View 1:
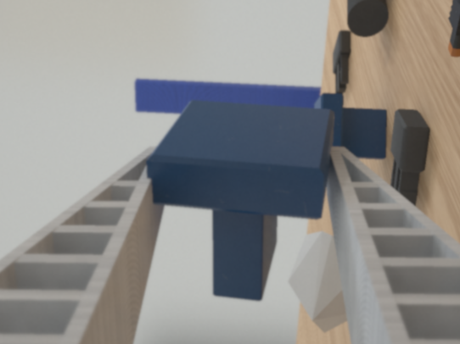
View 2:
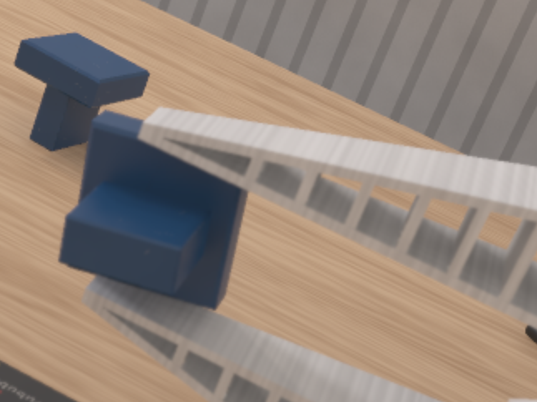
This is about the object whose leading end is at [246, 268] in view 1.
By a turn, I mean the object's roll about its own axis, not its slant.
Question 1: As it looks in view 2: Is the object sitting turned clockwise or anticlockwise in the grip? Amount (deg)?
anticlockwise, 8.8 degrees
